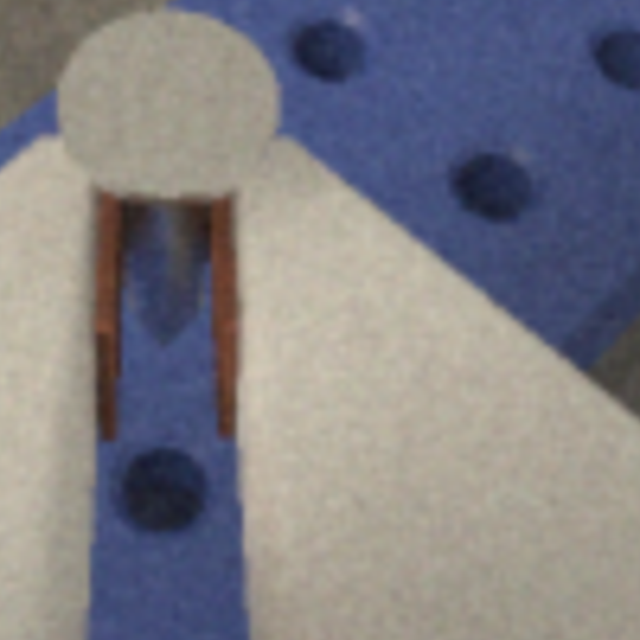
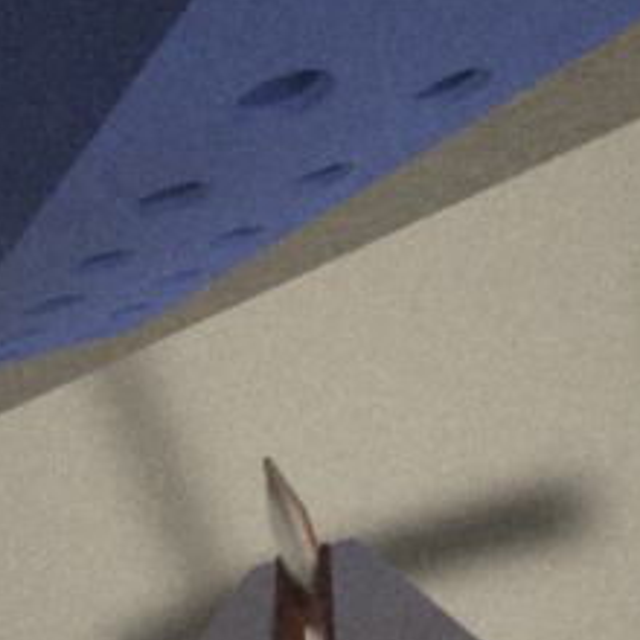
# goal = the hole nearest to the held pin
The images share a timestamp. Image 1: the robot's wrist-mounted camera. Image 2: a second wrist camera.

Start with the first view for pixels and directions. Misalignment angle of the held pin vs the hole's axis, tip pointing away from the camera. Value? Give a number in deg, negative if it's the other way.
0
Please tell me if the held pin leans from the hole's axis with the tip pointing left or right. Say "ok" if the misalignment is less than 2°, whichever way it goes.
ok
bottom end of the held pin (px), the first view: (164, 342)
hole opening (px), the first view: (164, 484)
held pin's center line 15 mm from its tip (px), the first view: (166, 239)
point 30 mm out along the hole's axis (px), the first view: (164, 342)
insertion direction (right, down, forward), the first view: [-0.05, 0.46, 0.89]
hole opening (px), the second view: (172, 200)
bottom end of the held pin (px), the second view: (266, 457)
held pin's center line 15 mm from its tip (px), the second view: (305, 568)
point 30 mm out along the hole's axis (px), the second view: (265, 455)
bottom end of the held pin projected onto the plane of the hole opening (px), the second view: (171, 199)
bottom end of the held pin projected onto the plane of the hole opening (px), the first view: (164, 485)
